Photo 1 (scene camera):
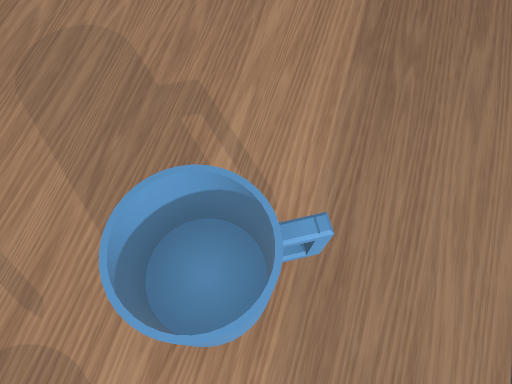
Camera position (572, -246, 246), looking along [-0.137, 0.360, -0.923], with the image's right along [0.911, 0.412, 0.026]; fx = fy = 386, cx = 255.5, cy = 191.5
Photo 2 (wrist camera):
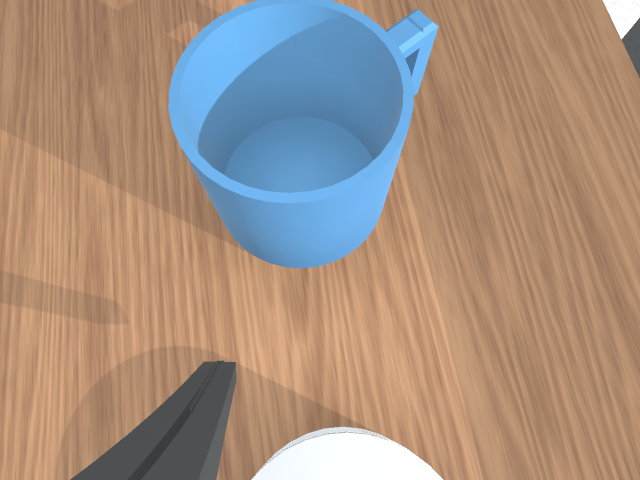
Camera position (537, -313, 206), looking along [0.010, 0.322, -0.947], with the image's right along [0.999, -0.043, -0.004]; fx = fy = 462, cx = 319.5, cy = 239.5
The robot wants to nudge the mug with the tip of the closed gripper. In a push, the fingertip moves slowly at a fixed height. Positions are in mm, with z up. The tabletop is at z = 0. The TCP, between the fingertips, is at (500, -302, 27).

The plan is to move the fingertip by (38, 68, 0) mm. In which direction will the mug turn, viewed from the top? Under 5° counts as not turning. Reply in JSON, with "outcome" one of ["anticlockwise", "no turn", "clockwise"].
{"outcome": "anticlockwise"}

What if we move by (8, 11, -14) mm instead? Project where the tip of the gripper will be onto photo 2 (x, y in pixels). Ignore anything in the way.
(247, 342)

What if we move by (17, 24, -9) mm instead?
(268, 309)
